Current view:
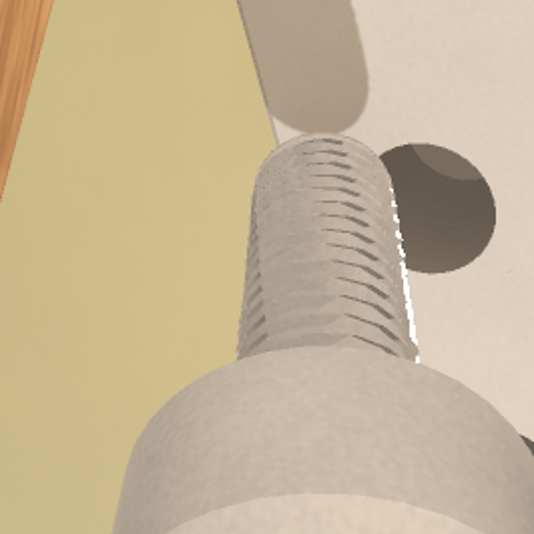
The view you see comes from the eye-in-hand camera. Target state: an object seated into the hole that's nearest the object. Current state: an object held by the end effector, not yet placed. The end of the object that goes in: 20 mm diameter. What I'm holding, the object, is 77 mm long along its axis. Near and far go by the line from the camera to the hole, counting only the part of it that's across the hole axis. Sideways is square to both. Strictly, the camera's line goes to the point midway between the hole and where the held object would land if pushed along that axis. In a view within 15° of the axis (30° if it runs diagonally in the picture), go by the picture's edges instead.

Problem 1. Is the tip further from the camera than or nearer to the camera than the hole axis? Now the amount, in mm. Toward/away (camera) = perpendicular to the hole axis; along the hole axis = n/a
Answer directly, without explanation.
Nearer, 0.5 mm
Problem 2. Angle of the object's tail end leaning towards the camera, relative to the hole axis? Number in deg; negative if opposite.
0
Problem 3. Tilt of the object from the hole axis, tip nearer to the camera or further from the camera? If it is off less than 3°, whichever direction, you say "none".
none
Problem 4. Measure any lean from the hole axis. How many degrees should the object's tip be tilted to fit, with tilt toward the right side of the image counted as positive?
18°
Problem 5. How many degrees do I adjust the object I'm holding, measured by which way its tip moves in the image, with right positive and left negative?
18°
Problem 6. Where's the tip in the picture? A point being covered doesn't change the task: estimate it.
(322, 191)
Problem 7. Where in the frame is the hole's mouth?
(424, 209)
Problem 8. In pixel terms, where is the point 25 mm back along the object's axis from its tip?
(325, 297)
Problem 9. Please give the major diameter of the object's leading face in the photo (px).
130 px
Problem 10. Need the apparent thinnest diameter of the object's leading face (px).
112 px
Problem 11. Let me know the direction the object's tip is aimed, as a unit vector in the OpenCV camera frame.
[0.10, -0.38, 0.92]
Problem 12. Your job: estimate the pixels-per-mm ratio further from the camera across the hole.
6.1
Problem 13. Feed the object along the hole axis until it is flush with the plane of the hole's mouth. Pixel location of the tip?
(346, 159)
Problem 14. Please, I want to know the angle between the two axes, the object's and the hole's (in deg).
18°
